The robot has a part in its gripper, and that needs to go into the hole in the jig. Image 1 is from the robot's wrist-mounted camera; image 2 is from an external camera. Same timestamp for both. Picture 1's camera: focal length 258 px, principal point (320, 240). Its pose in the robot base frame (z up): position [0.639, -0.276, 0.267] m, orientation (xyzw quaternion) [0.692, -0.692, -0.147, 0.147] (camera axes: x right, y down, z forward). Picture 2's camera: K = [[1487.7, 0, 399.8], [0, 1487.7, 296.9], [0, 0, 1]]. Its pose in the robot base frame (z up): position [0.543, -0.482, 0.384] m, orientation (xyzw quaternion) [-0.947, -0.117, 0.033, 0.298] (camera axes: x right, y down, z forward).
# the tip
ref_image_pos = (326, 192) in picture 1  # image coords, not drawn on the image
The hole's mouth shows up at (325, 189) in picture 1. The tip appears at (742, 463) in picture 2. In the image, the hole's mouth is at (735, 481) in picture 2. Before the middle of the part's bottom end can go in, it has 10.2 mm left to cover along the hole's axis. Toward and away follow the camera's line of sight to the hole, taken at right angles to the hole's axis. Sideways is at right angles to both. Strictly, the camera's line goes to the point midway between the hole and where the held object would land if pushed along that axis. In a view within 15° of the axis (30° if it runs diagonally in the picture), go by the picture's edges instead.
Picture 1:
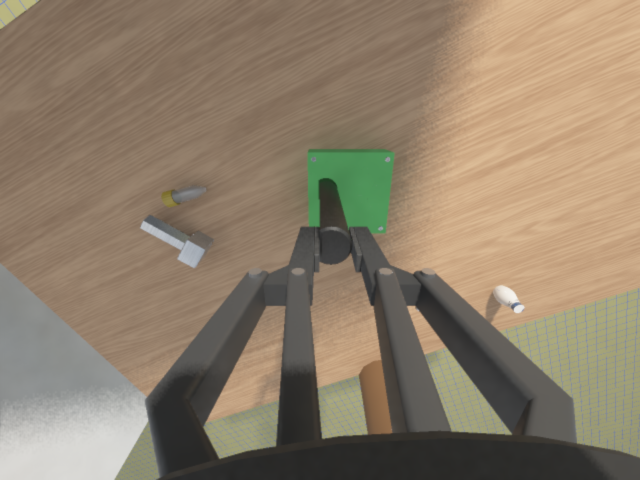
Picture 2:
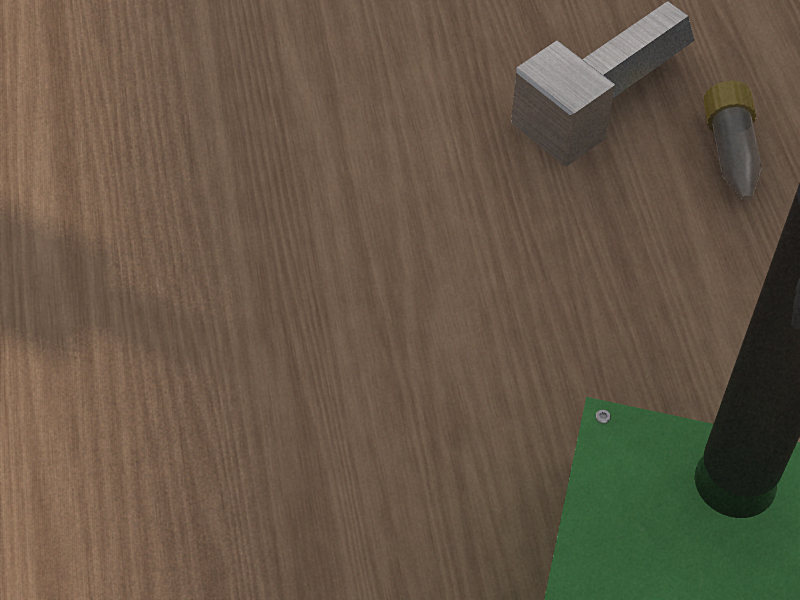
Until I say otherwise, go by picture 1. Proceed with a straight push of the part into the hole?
Yes. It's lined up and straight, so guide it straight in.
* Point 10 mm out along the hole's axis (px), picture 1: (325, 192)
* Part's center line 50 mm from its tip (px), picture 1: (327, 210)
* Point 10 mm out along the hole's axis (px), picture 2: (743, 462)
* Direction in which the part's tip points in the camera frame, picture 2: [-0.01, 0.57, 0.82]
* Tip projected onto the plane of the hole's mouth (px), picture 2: (734, 482)
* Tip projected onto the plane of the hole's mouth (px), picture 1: (326, 190)
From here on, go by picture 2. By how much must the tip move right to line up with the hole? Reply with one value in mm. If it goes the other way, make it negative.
0.1
